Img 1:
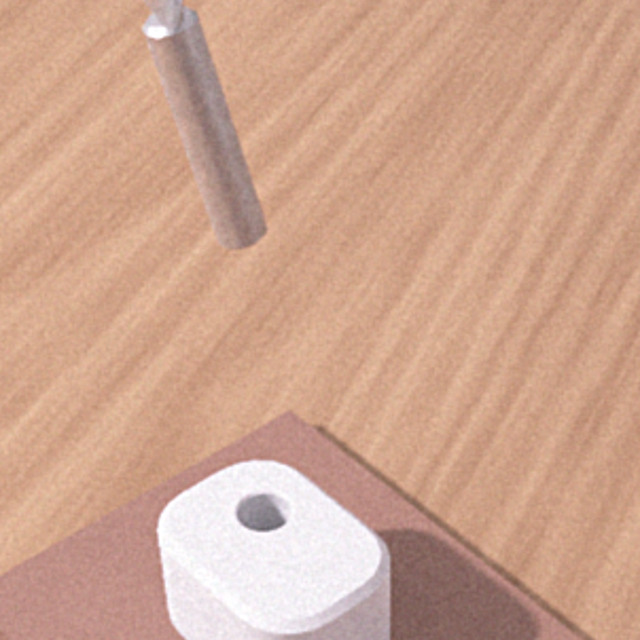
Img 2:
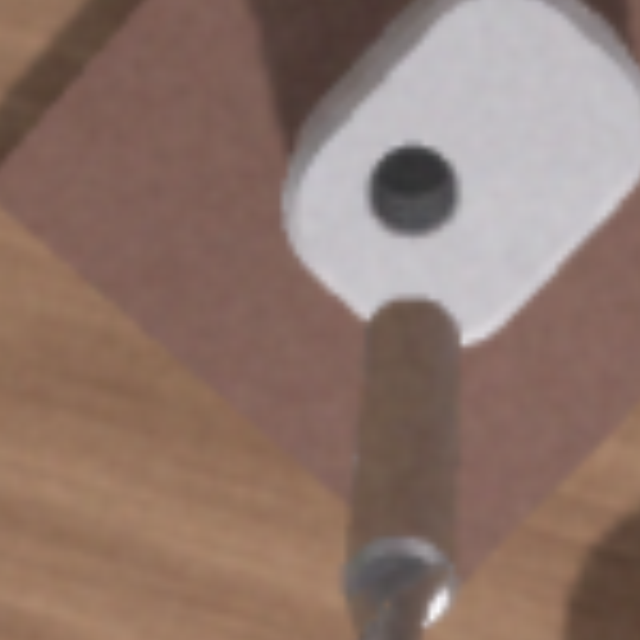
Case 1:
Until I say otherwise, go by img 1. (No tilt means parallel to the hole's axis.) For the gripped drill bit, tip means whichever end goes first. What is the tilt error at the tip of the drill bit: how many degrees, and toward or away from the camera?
4.1° toward the camera

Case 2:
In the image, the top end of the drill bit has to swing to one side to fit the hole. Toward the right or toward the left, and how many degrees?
Toward the right, 12.2°
